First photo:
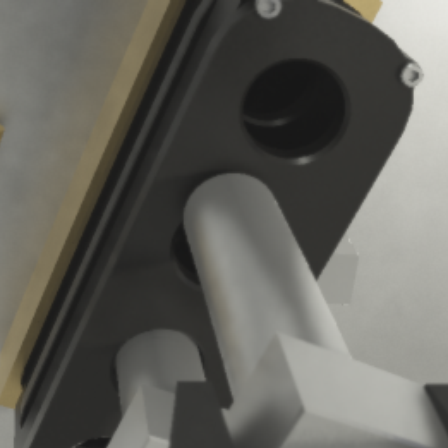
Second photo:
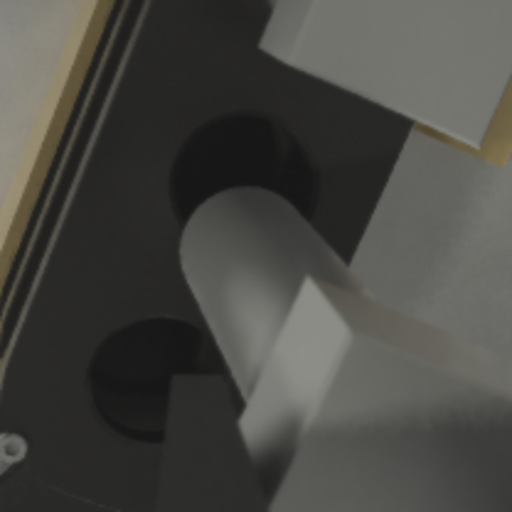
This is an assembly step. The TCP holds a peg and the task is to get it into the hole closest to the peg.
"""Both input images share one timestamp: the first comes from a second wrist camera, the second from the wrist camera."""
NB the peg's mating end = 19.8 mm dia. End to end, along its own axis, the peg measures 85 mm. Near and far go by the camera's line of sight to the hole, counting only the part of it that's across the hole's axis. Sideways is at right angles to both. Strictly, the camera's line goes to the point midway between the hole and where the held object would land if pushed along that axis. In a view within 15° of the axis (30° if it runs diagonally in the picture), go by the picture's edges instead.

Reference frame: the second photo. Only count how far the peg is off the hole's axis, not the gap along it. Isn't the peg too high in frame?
No

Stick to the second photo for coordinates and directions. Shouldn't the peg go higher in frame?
Yes

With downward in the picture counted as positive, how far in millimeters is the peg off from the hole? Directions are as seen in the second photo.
+9 mm
